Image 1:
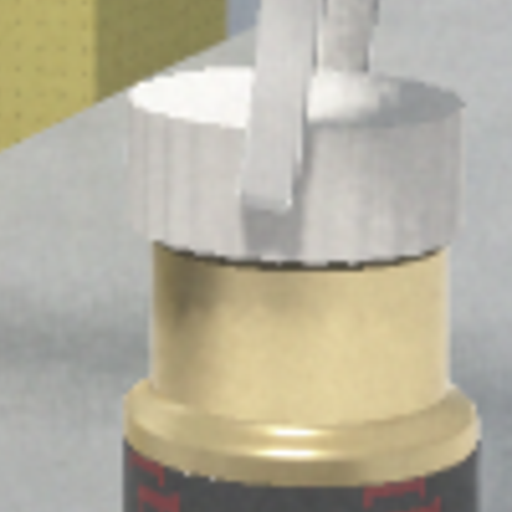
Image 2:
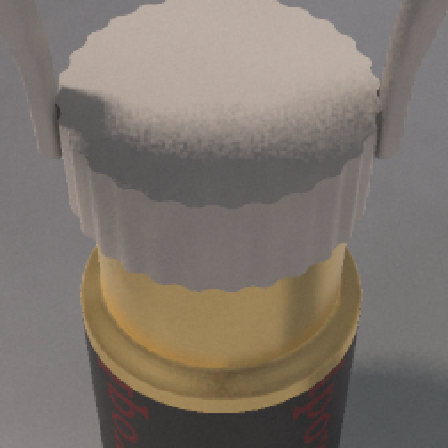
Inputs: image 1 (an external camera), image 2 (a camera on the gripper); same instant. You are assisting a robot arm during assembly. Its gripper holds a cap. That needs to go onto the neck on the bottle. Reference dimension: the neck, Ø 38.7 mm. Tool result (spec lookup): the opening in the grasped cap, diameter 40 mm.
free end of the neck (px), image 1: [299, 230]
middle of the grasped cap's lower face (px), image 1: [294, 222]
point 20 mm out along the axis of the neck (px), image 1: [299, 77]
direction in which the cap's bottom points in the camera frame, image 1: [-0.01, 1.00, 0.00]
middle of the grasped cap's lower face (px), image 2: [218, 176]
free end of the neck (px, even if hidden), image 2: [221, 184]
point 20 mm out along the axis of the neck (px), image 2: [221, 78]
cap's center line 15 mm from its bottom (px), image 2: [218, 98]
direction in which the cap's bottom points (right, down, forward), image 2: [0.00, 0.62, 0.78]
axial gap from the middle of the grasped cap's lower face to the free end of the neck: 1.2 mm
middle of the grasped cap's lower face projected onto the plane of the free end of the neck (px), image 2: [218, 182]
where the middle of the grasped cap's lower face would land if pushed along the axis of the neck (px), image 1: [294, 231]
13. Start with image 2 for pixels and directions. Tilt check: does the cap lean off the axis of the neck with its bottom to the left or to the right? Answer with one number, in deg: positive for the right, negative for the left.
0
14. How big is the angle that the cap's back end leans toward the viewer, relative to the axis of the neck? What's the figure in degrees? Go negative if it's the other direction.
1
